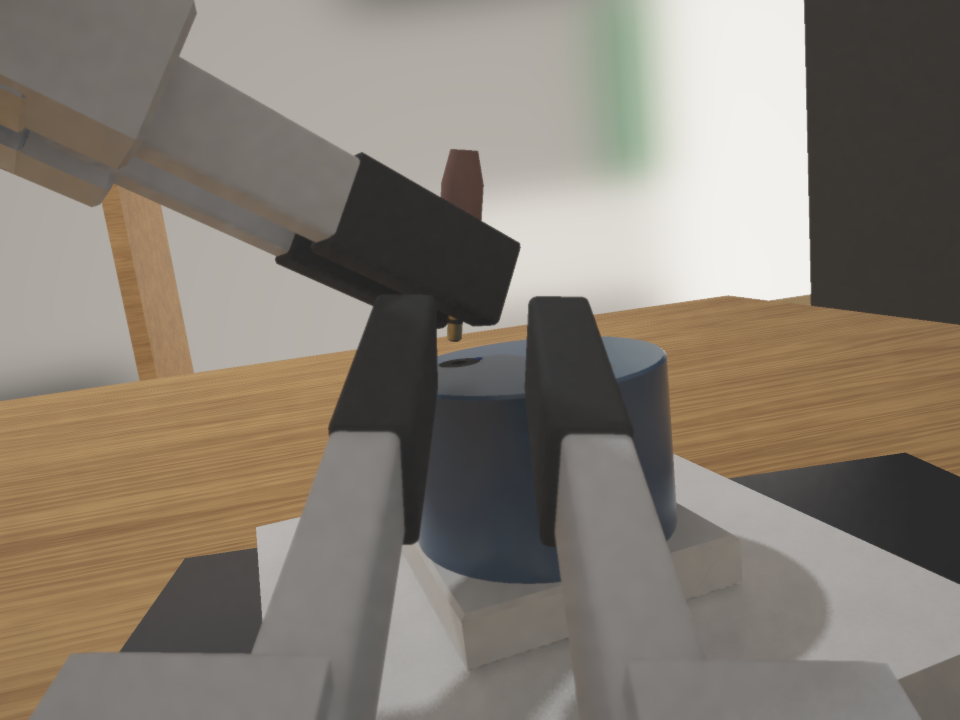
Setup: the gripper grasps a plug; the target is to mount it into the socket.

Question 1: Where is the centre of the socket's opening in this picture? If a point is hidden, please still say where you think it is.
x=459, y=362
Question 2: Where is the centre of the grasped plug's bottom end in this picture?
x=454, y=340
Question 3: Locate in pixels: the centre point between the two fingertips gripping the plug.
x=470, y=289
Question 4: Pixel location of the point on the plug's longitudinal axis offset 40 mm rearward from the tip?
x=463, y=159
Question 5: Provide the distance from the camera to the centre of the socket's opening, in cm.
16.1 cm
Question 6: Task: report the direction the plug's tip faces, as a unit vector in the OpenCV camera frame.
[-0.06, 0.97, 0.25]
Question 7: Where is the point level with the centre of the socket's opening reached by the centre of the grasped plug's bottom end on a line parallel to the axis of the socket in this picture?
x=457, y=364
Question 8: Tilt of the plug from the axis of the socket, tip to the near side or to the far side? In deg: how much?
Far side, 4 degrees
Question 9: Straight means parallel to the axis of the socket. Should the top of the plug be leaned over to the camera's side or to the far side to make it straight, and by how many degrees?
To the far side, 4 degrees.
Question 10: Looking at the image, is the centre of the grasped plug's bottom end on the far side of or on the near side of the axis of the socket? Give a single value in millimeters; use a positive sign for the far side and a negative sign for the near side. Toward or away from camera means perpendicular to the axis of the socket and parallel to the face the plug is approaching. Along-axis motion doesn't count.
-1.5
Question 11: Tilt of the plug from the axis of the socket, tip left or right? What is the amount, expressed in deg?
Left, 10 degrees
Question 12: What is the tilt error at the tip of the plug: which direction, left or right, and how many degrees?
Left, 10°
